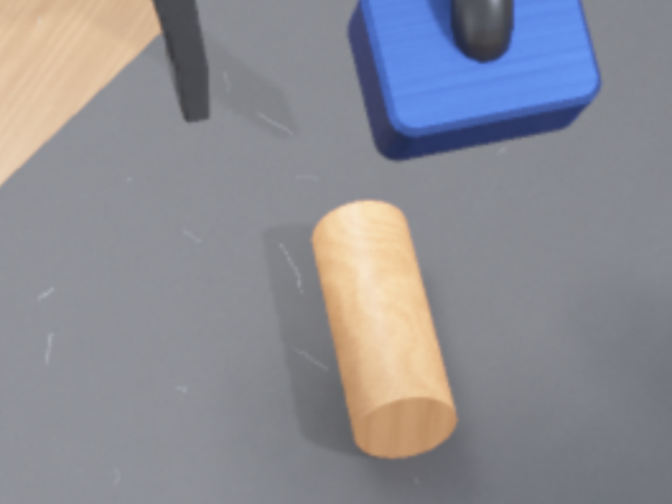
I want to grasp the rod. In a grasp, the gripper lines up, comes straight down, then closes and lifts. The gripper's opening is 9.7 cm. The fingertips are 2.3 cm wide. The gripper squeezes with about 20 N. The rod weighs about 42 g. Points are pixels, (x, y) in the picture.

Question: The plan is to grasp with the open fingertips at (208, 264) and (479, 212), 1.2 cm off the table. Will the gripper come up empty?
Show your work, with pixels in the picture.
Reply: Way in: clear.
The fingers overlap it by 2.1 cm from their tips.
Width at the pads: 3.2 cm
Once gripped, the pads press on it head-on.
Weight: about 42 g
Center of mass: (381, 327), 3.9 cm horizontally from the middle of where it's gripped
The pads can hold that.
Answer: No.
